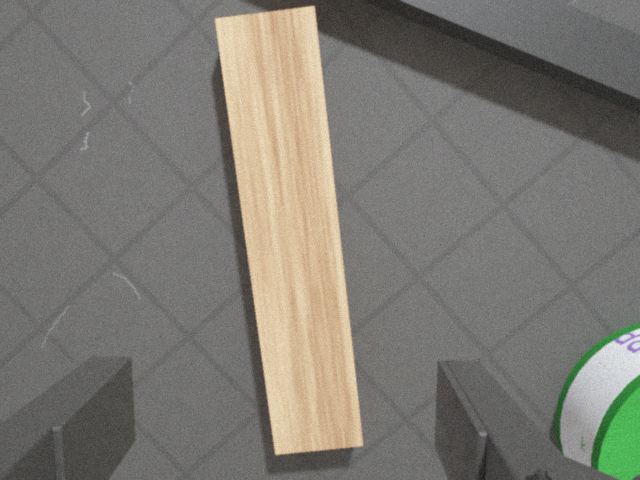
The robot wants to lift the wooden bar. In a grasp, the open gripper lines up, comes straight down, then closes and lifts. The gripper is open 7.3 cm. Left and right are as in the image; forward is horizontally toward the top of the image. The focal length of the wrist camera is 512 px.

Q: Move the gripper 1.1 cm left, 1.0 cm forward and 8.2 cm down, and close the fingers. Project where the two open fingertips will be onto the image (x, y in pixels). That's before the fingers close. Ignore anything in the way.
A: (182, 281) and (365, 282)

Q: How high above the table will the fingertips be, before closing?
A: 0.6 cm

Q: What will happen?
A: It's held firmly, and lifts cleanly.

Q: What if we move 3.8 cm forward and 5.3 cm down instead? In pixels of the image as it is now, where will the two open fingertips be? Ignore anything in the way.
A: (187, 219) and (406, 221)

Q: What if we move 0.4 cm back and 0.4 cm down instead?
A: (141, 405) and (431, 408)
